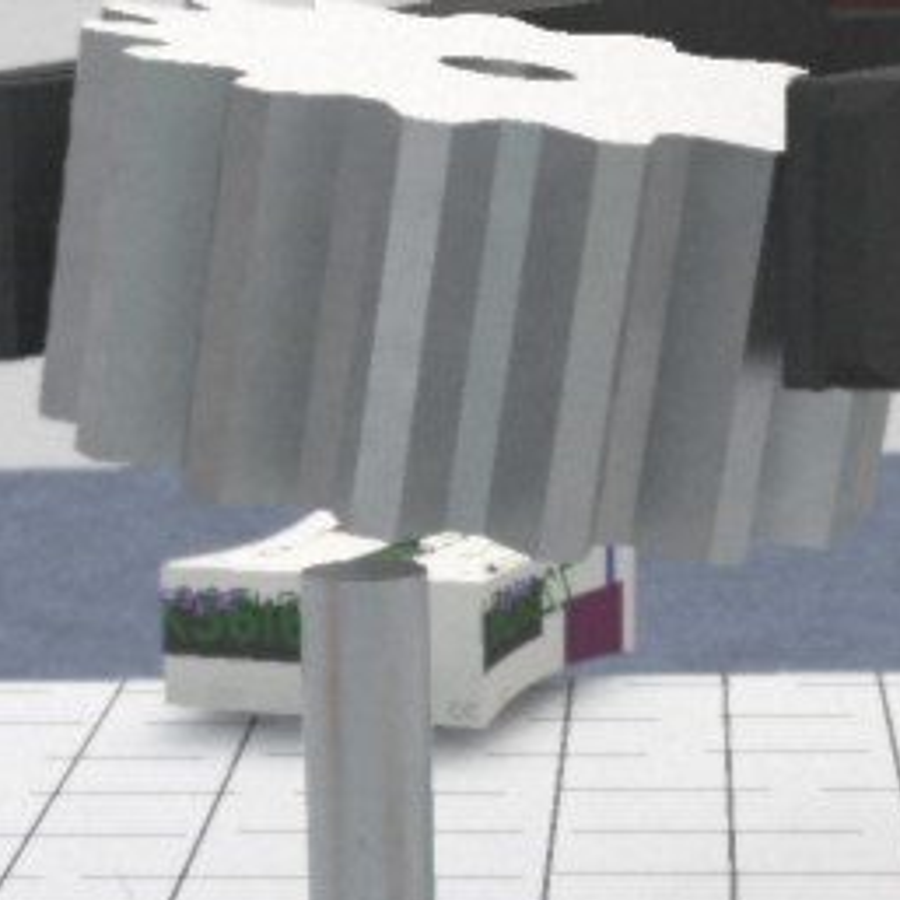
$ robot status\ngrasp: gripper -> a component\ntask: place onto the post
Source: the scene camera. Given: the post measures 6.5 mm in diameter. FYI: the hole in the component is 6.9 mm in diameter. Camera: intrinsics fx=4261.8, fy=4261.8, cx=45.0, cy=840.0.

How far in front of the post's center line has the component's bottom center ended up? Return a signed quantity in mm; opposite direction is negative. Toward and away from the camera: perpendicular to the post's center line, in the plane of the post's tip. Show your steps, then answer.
Bottom at (452, 453), post at (364, 570)
Gap along the axis ≈ 6.1 mm
Pushed straight on, it lands at (454, 575)
Its miss has a component of 7.4 px toward the viewer
Scale that way ≈ 3.6 px/mm
Offset = 7.4 / 3.6 = 2.1 mm
=> 2.1
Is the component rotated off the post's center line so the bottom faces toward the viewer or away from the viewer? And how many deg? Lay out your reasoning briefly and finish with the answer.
If it were straight, the component would be seen about 81° from end-on
It's seen about 78° from end-on
Its tail end leans 81 - 78 = 3° toward the viewer, so its bottom points away from the viewer
=> 3° away
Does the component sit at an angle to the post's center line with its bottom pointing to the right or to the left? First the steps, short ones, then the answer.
Bottom at (452, 453)
10 mm back along its center line: (481, 251)
If it were straight, that would be at (448, 248)
The difference has a component of 32.1 px to the right
At about 20.76 px/mm, that's 32.1 / 20.76 = 1.5 mm
Its tail end leans asin(1.5 / 10) = 9° that way, so its bottom points to the left
=> Left
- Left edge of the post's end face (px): (299, 571)
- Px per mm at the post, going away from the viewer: 3.6
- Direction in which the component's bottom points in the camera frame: [-0.11, 0.94, 0.31]
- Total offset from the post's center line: 4.9 mm
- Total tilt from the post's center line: 10°
